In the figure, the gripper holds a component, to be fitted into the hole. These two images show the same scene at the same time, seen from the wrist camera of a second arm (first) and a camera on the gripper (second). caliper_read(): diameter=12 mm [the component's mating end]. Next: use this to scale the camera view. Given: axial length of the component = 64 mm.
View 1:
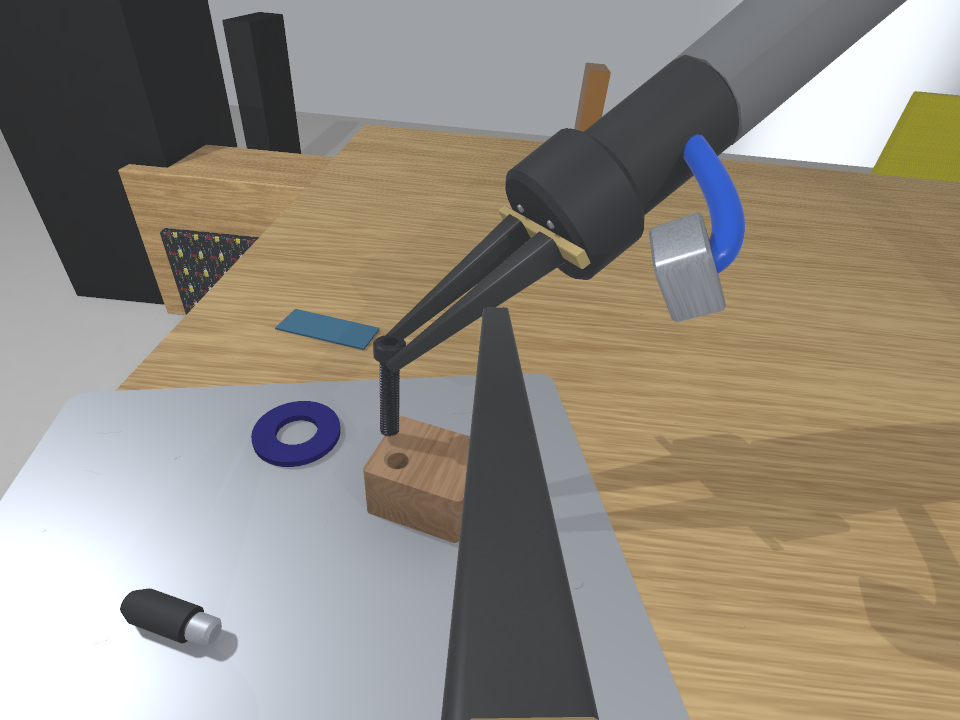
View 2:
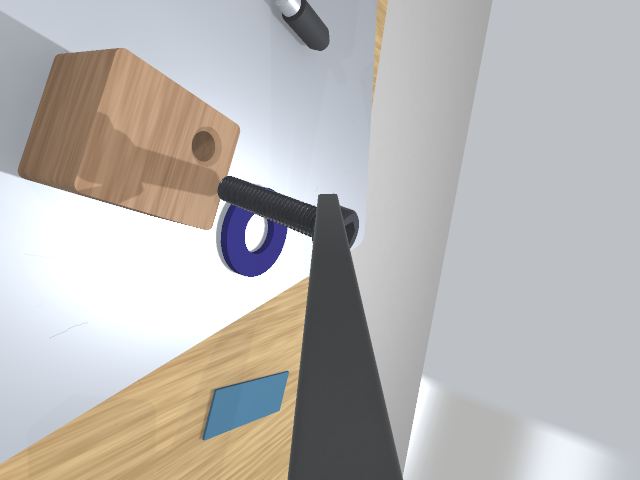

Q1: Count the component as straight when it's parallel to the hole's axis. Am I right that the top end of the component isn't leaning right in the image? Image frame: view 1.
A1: No
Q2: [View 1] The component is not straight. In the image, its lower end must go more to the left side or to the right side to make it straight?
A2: right
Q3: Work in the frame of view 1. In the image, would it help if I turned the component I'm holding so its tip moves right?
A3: Yes
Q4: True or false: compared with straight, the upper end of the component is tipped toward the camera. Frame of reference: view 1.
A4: False
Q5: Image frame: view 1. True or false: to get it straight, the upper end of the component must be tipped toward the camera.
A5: True
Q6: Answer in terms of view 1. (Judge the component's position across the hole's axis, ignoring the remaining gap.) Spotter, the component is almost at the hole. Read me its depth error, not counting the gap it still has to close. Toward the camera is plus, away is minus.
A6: -18 mm
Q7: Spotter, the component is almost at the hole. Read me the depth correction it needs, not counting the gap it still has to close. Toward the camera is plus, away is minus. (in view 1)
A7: +18 mm
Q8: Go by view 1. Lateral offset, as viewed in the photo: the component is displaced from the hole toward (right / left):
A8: Left
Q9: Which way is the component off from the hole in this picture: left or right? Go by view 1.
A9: left
